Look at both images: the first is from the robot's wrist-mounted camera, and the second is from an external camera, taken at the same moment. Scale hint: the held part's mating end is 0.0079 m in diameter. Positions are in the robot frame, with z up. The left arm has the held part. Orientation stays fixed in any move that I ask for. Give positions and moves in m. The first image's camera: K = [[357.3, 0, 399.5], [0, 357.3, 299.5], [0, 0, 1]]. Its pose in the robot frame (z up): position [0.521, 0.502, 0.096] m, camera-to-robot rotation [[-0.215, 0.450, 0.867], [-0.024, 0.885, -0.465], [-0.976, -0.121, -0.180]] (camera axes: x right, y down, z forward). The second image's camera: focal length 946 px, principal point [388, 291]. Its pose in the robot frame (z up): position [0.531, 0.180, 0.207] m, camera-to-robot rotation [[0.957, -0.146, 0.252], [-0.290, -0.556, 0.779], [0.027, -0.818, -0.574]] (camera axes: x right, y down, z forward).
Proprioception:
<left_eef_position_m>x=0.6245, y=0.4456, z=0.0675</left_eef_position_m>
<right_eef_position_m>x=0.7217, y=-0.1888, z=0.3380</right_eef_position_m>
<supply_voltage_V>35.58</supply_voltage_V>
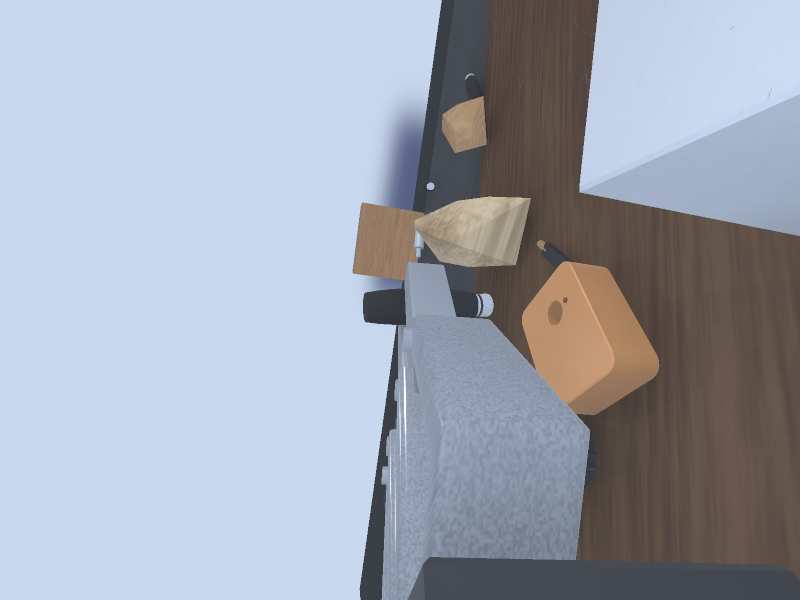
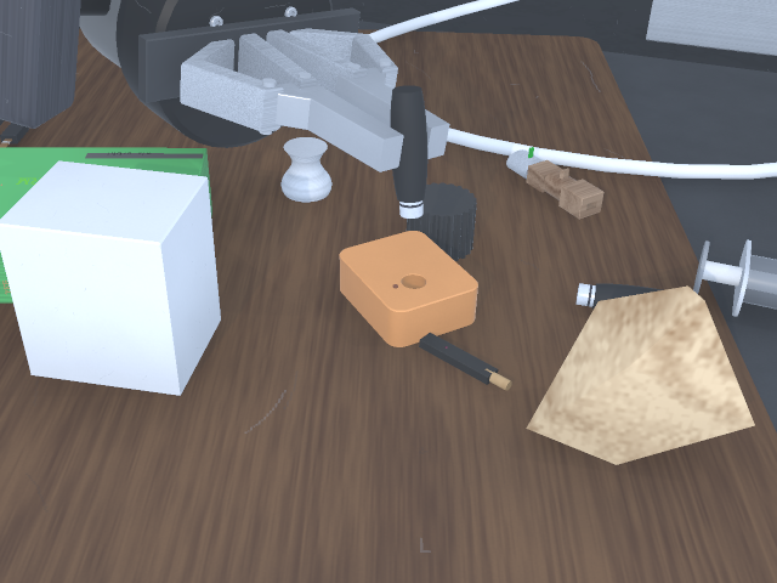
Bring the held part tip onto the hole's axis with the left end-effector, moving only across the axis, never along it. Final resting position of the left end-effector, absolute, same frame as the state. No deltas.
x=0.6262, y=0.4445, z=0.0675
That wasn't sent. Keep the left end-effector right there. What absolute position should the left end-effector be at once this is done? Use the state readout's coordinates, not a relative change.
x=0.6245, y=0.4456, z=0.0675
